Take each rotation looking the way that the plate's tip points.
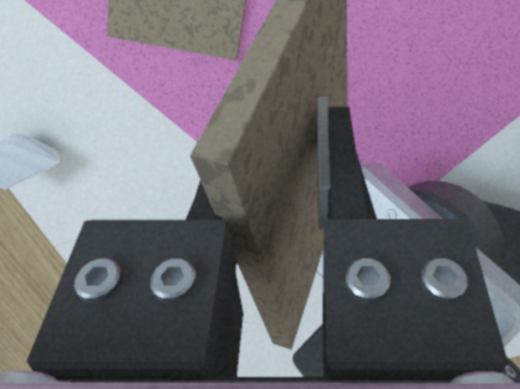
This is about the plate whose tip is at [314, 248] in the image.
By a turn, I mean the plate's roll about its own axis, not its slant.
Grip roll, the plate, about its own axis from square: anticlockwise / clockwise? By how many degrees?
18 deg clockwise
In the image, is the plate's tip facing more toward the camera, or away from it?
away
